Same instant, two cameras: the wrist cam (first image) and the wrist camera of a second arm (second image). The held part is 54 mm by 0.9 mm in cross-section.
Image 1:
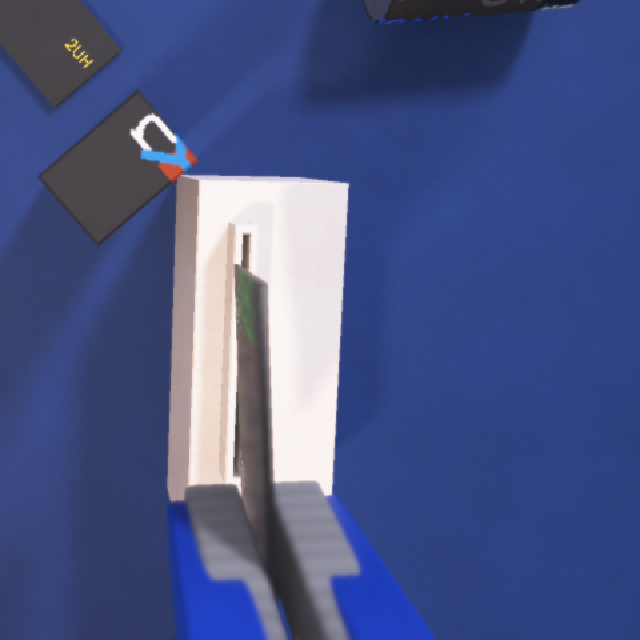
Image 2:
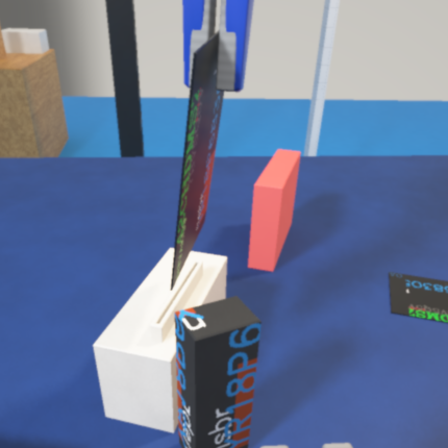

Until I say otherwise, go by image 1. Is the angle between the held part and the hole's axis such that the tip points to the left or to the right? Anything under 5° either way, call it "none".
Right

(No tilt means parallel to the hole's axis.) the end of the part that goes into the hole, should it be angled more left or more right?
left

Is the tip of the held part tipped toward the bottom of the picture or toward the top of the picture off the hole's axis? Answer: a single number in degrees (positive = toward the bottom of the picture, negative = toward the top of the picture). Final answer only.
+7

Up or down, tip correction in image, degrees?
Up 7°

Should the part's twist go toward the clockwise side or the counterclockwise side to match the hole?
clockwise

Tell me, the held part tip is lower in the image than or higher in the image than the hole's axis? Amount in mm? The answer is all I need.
4.0 mm lower

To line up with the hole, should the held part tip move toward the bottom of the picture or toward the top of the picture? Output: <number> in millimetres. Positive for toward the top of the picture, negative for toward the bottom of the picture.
+4.0

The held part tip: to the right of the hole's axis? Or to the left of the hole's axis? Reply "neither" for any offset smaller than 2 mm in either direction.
Left

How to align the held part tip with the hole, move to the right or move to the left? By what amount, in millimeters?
3.5 mm right
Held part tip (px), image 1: (240, 400)
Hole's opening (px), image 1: (241, 358)
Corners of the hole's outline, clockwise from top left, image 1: (242, 237), (250, 237), (240, 475), (233, 475)
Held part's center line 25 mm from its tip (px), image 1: (245, 428)
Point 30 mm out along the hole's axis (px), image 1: (273, 400)
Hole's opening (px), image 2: (179, 288)
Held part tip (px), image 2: (189, 253)
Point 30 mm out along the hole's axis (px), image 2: (177, 229)
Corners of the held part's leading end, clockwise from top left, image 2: (202, 223), (204, 223), (173, 289), (170, 288)
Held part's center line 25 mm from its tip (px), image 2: (195, 203)
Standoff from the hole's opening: 17.1 mm
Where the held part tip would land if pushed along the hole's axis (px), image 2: (189, 285)
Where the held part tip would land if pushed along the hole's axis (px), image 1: (225, 376)

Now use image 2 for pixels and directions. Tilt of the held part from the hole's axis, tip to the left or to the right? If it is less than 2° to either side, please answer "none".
Left

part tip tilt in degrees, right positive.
-6

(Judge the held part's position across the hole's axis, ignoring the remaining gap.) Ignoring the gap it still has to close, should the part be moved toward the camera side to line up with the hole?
Yes

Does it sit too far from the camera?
Yes.
